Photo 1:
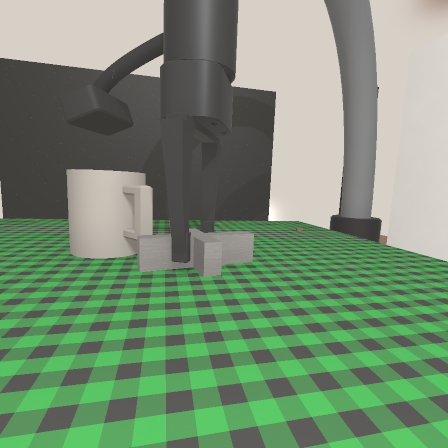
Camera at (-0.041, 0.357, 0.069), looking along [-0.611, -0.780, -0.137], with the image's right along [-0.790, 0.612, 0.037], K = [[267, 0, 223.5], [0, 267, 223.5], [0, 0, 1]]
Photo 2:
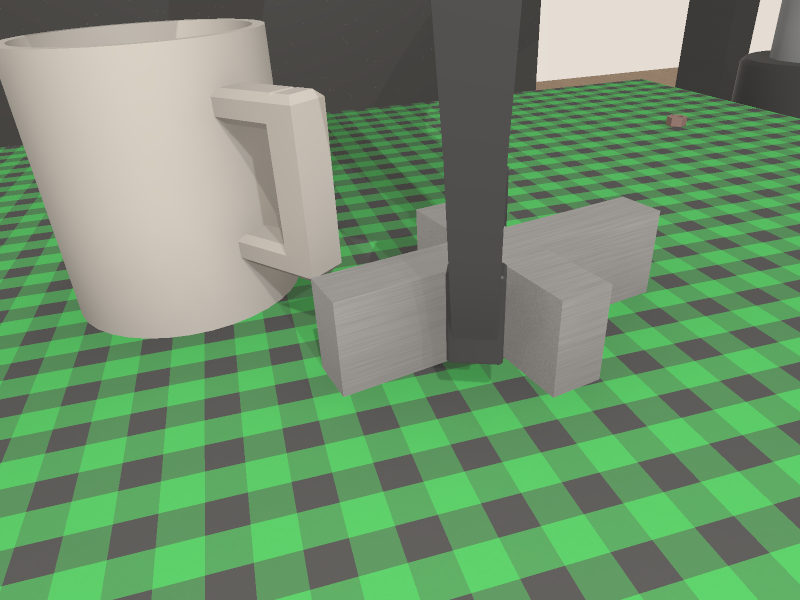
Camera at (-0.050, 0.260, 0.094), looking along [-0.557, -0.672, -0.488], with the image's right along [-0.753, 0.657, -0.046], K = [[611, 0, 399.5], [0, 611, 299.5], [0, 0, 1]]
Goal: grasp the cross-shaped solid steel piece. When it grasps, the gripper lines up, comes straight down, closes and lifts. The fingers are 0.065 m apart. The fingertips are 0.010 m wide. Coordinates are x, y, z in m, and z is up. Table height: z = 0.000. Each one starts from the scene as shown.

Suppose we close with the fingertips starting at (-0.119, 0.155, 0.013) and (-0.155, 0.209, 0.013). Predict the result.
A finger hits the cross-shaped solid steel piece on the way in.

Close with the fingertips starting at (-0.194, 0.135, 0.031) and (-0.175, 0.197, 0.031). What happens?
The fingers miss it, and close on air.

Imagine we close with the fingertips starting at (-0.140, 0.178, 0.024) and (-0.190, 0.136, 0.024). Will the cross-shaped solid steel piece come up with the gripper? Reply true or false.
true

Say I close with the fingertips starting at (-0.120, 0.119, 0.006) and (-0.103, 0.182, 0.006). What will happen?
A finger hits the mug on the way in.

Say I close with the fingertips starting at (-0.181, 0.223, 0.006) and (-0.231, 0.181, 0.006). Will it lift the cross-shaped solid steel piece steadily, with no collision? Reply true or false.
false

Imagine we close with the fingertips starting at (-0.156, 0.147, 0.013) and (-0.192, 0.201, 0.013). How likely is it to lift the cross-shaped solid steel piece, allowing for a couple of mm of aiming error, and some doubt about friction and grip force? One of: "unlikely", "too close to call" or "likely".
too close to call
